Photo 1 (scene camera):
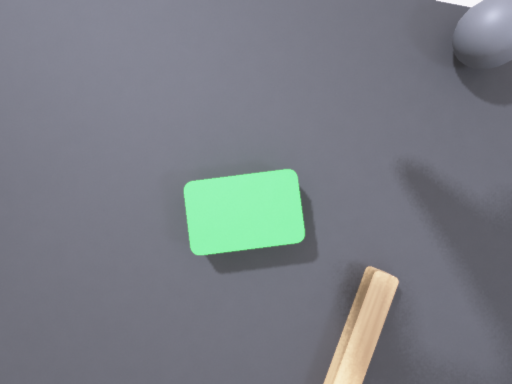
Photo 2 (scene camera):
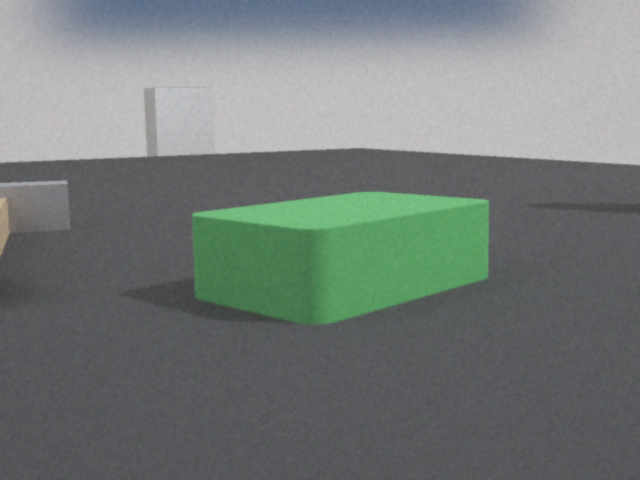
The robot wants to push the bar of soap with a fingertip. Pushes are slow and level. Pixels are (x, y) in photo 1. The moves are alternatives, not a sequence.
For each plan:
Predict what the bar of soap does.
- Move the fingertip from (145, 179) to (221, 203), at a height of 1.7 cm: It slides along with almost no turn.
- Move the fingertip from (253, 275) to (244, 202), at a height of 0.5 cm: It slides along with almost no turn.
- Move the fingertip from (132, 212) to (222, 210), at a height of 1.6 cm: It slides along with almost no turn.
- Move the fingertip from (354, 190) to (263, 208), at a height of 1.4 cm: It slides along with almost no turn.
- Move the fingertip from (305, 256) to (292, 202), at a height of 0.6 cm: It slides, and turns counterclockwise by about 35° (seen from above).
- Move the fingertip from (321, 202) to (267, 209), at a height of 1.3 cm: It slides along with almost no turn.
